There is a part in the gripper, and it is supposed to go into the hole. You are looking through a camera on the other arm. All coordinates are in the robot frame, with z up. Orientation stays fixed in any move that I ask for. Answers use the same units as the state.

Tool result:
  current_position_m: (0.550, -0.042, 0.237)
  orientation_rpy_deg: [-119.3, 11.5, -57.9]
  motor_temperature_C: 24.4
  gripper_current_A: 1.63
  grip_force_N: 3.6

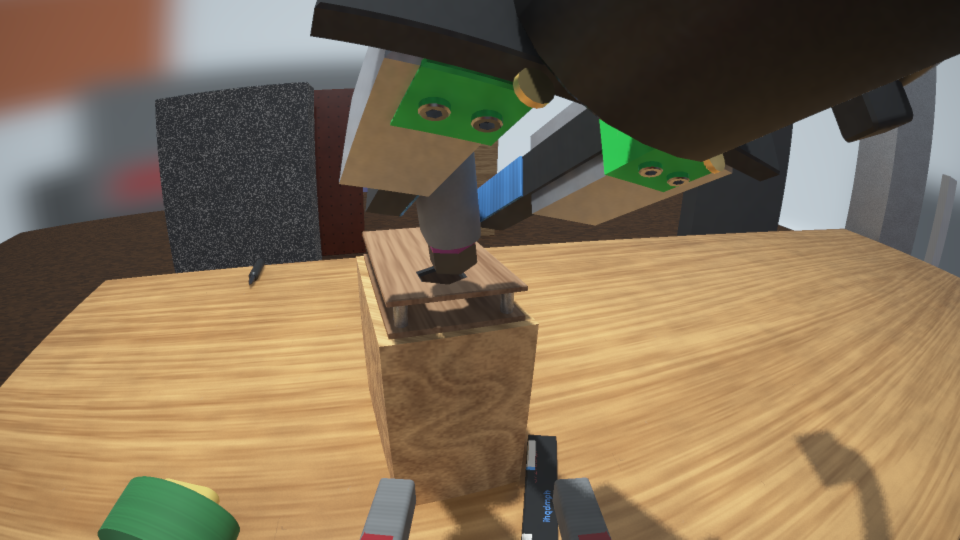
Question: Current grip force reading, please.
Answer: 3.6 N
